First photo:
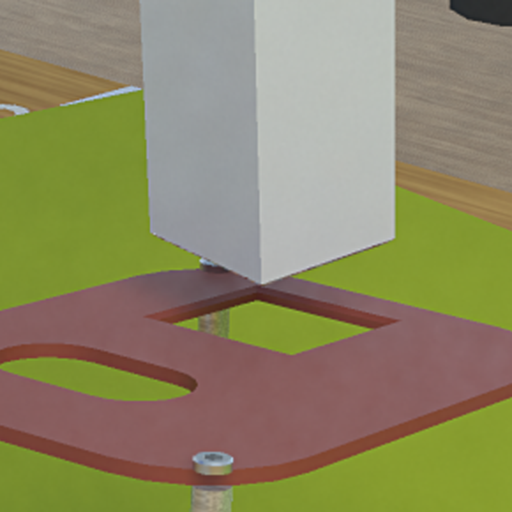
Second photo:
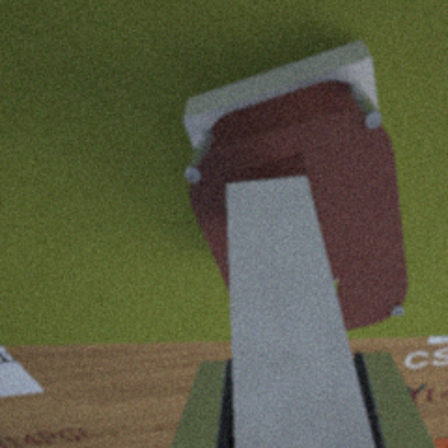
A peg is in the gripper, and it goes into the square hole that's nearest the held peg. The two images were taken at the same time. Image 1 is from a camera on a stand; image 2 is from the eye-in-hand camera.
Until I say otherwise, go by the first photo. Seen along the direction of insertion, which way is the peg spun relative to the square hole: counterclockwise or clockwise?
It's spun clockwise.
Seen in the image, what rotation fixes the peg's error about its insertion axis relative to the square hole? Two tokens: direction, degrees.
anticlockwise 13
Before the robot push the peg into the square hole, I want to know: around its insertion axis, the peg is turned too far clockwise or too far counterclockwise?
Too far clockwise
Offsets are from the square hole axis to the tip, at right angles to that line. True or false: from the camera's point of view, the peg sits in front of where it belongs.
False
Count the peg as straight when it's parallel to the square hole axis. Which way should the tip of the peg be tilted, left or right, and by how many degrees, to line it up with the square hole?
Left, 4 degrees
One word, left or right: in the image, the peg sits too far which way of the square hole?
left
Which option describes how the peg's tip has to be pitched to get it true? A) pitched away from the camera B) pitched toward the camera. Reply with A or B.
B
